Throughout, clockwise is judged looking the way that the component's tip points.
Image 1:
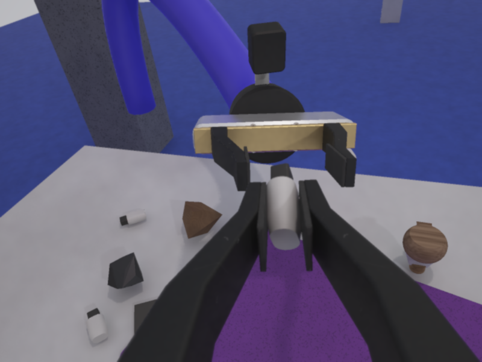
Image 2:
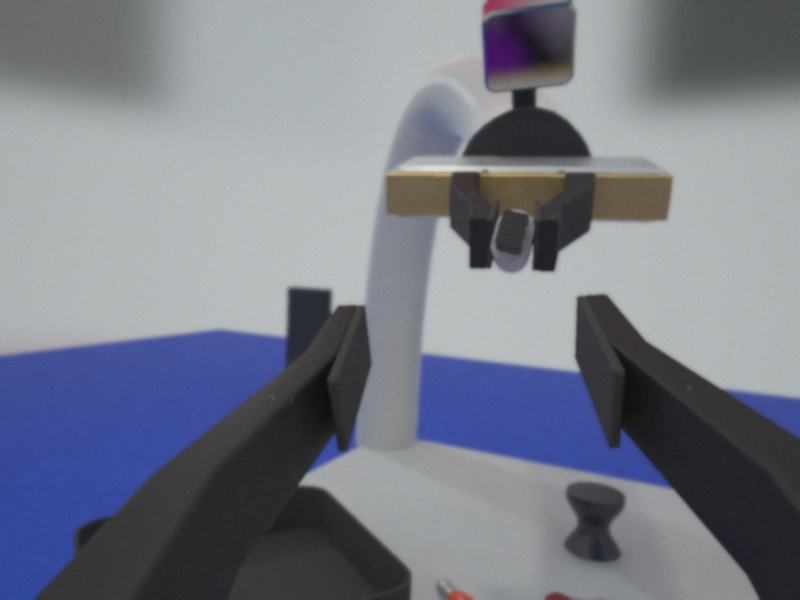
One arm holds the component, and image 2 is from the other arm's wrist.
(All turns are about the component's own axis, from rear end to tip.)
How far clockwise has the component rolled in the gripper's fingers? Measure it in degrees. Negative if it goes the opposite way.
-12
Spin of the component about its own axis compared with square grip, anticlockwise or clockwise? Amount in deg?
12° anticlockwise
